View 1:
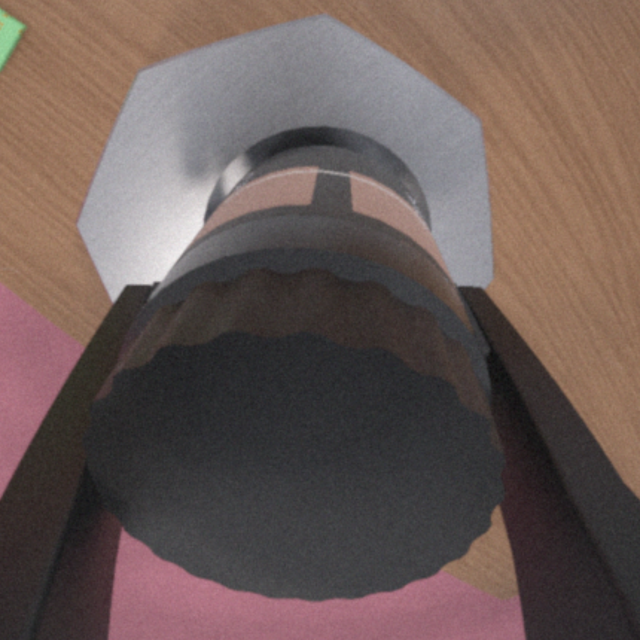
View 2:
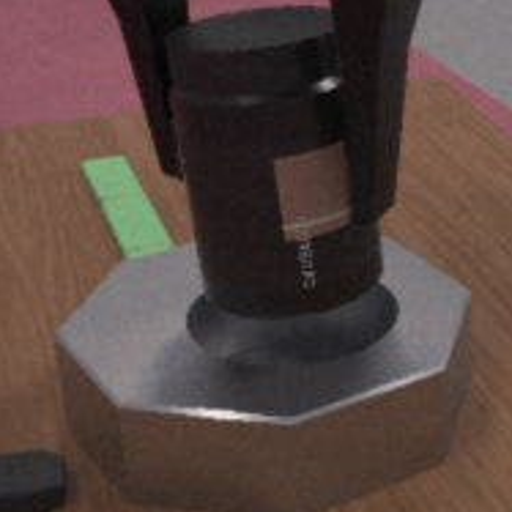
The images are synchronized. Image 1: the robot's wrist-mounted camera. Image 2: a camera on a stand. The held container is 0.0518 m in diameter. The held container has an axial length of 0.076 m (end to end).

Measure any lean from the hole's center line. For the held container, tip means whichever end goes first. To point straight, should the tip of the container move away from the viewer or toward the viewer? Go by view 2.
away
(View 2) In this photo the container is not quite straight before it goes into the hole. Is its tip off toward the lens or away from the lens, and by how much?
Toward the lens, 3.5°
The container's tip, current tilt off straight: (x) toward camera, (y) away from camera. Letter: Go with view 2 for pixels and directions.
x
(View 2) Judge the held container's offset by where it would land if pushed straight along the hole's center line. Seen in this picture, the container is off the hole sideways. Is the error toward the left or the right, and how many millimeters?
Toward the right, 1.1 mm
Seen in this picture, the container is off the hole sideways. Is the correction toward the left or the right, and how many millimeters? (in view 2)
Toward the left, 1.1 mm
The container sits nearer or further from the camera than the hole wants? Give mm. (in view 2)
Further, 1.4 mm.
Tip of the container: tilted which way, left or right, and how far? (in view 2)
4.9° to the right
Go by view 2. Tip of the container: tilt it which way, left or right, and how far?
4.9° to the left
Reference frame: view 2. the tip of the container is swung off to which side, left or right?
right
